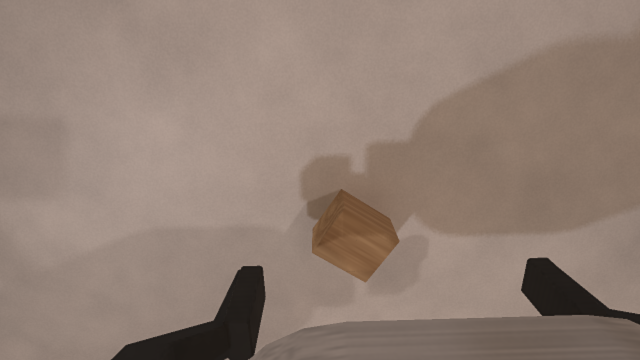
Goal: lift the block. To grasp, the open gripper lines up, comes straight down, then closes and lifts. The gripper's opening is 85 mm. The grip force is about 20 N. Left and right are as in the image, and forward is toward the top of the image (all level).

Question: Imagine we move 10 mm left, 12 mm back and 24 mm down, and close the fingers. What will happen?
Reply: It slips out as the fingers close.

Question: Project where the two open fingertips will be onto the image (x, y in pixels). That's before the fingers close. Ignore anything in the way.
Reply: (249, 270) and (461, 264)

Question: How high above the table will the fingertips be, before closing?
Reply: 14 mm

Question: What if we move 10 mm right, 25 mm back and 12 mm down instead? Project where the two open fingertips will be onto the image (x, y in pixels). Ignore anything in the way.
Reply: (298, 316) and (519, 310)

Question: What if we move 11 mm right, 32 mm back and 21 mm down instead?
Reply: (302, 315) and (508, 309)

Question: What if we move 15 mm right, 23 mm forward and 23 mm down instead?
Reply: (311, 190) and (542, 184)

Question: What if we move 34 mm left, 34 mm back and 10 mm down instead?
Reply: (185, 338) and (404, 332)

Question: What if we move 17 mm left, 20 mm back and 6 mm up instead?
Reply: (213, 346) and (469, 338)
